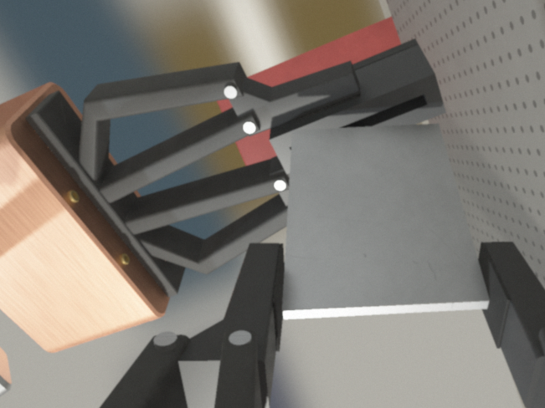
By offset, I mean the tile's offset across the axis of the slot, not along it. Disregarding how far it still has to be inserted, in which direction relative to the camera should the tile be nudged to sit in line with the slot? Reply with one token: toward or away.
away

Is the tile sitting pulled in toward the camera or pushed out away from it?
Pulled in toward the camera, 0.8 mm.

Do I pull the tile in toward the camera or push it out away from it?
Push it out away from the camera, 0.8 mm.

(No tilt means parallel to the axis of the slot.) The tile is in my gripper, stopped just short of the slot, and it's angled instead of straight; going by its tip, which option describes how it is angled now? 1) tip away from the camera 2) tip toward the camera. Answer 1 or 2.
2

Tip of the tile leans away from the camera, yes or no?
No

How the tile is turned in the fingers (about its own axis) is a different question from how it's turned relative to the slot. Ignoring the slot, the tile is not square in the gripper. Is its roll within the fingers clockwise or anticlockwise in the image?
Anticlockwise

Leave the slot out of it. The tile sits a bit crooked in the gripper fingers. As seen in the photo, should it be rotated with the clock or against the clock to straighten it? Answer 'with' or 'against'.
with

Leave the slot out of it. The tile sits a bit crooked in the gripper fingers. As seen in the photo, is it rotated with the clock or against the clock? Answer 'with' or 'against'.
against

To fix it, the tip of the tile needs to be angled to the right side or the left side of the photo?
It needs to be angled to the left side.

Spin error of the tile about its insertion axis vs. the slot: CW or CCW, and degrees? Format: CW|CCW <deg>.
CW 19

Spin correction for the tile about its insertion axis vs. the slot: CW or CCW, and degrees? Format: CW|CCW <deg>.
CCW 19

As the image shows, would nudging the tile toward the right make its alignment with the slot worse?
Yes

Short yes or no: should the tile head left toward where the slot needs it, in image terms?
Yes

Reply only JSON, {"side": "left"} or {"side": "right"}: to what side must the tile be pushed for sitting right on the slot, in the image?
{"side": "left"}
